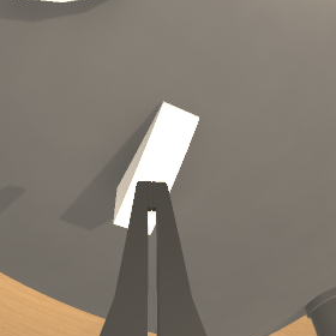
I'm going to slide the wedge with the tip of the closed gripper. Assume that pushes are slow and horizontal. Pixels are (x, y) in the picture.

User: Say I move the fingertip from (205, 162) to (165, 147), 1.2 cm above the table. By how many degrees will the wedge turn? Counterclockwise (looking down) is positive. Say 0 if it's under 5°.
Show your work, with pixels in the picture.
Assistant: In the picture, it goes mostly left.
The center of mass is at (149, 178).
The push's line passes above the center of mass.
Pushing left, above the center of mass, turns it counterclockwise.
Answer: 27
